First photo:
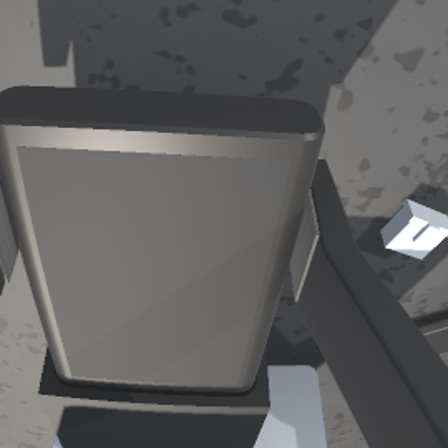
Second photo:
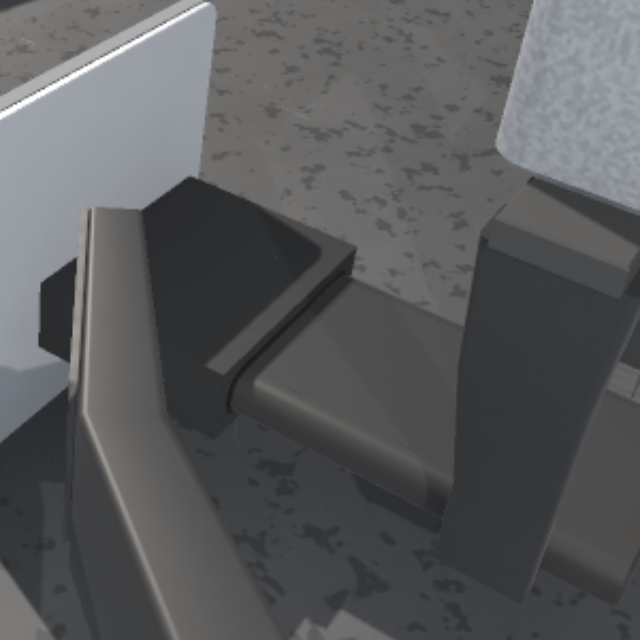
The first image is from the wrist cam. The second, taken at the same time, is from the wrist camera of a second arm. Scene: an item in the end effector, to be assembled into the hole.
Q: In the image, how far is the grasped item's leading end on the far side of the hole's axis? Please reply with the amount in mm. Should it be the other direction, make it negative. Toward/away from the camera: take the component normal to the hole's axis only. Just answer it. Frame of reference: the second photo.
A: 0.0

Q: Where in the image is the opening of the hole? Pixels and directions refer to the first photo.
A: (155,373)

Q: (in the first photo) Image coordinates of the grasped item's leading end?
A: (155,373)

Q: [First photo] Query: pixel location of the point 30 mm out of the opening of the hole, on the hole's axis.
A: (154,316)

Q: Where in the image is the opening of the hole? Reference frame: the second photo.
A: (290,337)

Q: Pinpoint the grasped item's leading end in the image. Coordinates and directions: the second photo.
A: (290,338)

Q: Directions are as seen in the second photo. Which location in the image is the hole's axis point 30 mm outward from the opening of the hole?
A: (401,390)

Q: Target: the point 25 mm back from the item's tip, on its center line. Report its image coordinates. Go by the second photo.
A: (382,381)

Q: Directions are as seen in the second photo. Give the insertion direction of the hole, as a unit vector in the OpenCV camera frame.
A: [-0.82, -0.37, 0.43]

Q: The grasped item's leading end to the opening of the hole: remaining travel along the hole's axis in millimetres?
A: 0.1 mm

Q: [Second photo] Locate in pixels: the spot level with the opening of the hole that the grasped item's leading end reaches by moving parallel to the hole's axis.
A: (290,337)

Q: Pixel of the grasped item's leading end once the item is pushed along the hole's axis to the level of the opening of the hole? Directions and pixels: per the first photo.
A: (155,373)
